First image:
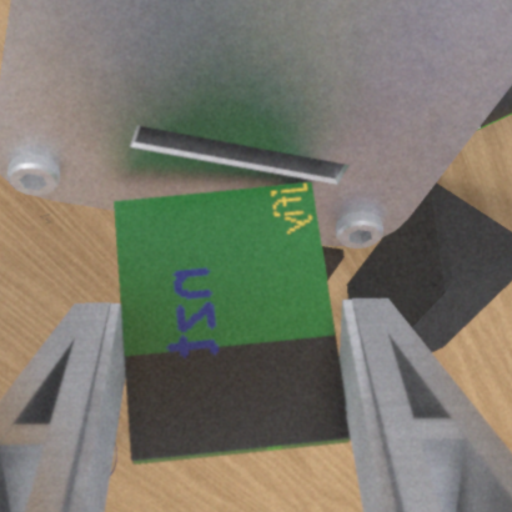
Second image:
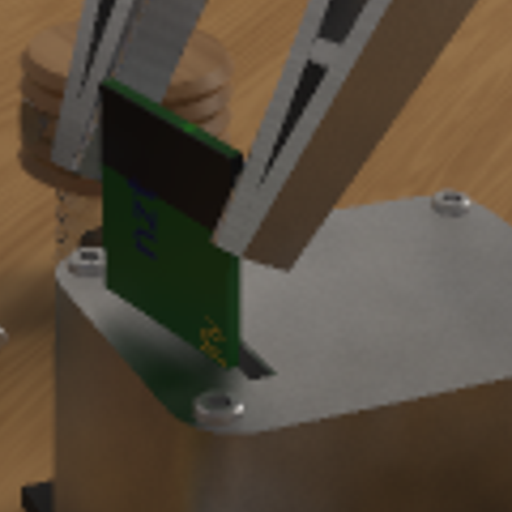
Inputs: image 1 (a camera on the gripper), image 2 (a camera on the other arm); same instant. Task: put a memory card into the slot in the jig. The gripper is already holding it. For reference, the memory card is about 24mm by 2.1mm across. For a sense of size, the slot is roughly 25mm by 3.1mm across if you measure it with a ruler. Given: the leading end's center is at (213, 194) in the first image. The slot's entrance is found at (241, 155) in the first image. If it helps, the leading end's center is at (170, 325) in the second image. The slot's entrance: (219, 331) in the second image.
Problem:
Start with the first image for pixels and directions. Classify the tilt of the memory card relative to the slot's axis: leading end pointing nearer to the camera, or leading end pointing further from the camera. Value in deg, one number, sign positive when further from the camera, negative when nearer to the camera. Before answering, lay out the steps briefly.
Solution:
If it were straight, the memory card would be seen about 53° from end-on
It's seen about 61° from end-on
Its tail end leans 61 - 53 = 8° further from the camera, so its leading end points nearer to the camera
Final answer: -8
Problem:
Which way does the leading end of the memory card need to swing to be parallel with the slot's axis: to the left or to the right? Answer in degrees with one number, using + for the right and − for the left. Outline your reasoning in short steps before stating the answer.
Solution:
Leading end at (213, 194)
30 mm back along its center line: (239, 434)
If it were straight, that would be at (214, 422)
The difference has a component of 25.4 px to the right
At about 9.29 px/mm, that's 25.4 / 9.29 = 2.7 mm
Its tail end leans asin(2.7 / 30) = 5° that way, so its leading end points to the left
Final answer: 5
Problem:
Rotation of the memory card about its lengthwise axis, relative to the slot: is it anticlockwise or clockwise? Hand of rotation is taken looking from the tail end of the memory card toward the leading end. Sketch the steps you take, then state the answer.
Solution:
Across its leading end, its midline runs from (114, 204) to (311, 185)
Matched to the slot, that would run from (115, 188) to (304, 200)
So it's rolled about 18° anticlockwise
Final answer: anticlockwise
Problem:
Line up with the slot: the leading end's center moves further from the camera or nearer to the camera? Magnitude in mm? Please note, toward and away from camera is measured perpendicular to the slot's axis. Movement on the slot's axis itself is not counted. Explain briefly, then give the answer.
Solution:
The first image: leading end at (213, 194), slot at (241, 155)
The second image: leading end at (170, 325), slot at (219, 331)
Let g be the gap along the axis, d the offset away from the first image's camera, and s the offset to the right in the first image
s ≈ -3.5 mm
In the first image it looks 4.6 mm out along the axis: 0.77 g + 0.63 d + 0.01 s = 4.6
In the second image it looks 0.5 mm out along the axis: 0.88 g - 0.34 d - 0.34 s = 0.5
Solving: g = 1.4 mm, d = 5.6 mm
Final answer: 5.6 mm nearer
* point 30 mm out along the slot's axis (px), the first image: (247, 386)
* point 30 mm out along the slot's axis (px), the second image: (232, 120)
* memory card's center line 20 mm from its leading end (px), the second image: (169, 198)
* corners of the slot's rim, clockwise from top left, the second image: (169, 292), (190, 288), (273, 374), (251, 378)
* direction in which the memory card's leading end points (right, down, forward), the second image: [-0.01, 0.83, 0.55]
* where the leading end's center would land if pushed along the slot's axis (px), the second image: (169, 334)
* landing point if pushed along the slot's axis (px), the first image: (213, 186)
